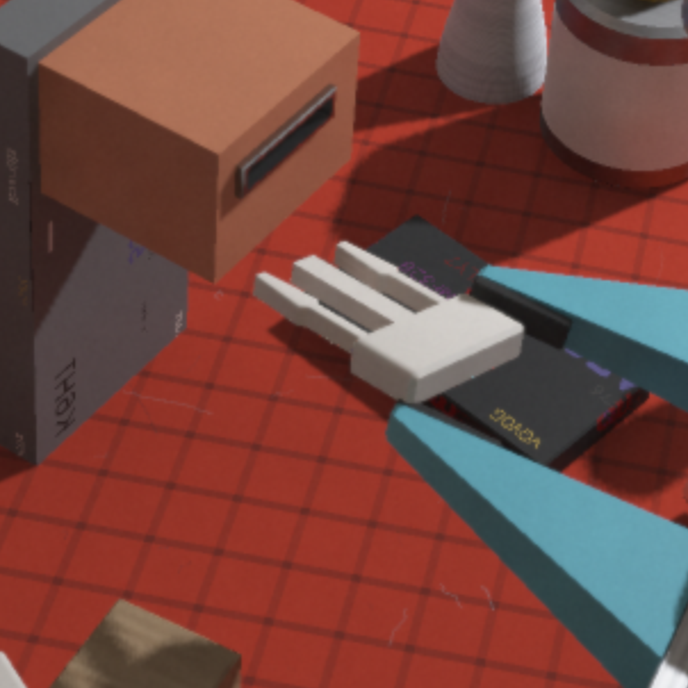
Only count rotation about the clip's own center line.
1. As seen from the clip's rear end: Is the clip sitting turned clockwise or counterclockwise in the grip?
clockwise
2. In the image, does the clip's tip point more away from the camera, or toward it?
away
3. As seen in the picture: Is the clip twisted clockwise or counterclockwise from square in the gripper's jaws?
clockwise
